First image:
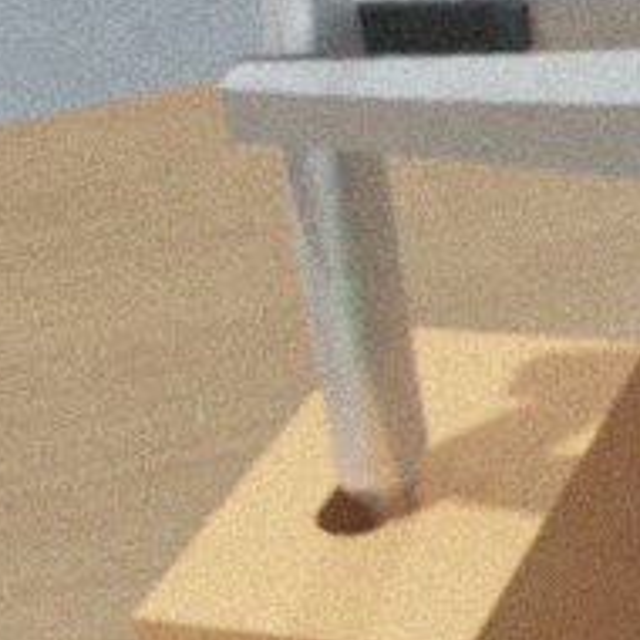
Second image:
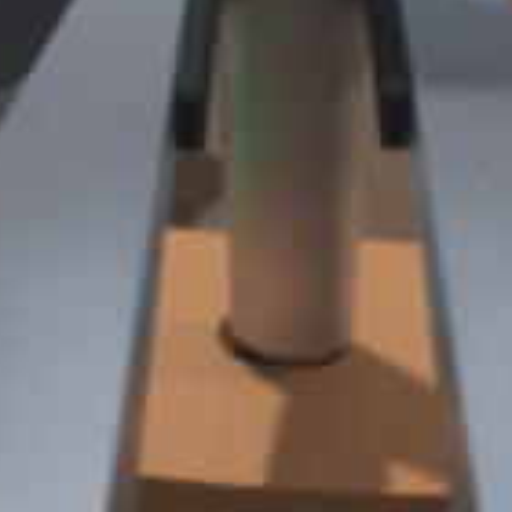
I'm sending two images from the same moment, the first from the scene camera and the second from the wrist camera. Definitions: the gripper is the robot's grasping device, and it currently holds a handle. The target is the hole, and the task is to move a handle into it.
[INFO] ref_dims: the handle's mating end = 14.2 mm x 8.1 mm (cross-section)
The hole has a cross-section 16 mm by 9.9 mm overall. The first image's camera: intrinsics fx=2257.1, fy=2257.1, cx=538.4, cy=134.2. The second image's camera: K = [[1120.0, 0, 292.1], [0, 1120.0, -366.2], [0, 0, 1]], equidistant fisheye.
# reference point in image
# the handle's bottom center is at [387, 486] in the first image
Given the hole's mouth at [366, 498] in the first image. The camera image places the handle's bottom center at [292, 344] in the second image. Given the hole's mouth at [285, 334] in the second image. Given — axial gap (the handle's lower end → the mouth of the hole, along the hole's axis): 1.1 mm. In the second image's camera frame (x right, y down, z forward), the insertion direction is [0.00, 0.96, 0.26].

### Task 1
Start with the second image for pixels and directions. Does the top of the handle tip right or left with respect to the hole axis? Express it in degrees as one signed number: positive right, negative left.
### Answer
0

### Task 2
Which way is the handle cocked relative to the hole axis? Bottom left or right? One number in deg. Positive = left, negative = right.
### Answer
0

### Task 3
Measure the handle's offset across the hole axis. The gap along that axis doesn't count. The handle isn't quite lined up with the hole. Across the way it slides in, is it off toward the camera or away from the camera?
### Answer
toward

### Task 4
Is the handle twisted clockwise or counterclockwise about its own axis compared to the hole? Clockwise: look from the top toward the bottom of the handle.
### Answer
Clockwise

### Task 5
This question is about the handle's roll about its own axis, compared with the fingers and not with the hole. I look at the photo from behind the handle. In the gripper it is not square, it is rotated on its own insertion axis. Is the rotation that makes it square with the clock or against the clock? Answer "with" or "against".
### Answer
against

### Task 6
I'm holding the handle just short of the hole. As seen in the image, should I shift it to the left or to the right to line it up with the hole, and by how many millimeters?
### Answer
To the left, 0.9 mm
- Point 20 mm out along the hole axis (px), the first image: [340, 348]
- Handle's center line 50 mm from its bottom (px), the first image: [323, 92]
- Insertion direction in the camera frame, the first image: [0.12, 0.91, 0.39]
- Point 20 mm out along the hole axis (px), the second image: [284, 223]
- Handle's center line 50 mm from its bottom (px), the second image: [292, 7]
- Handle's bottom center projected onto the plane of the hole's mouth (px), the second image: [292, 350]
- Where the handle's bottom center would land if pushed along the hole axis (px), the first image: [388, 495]
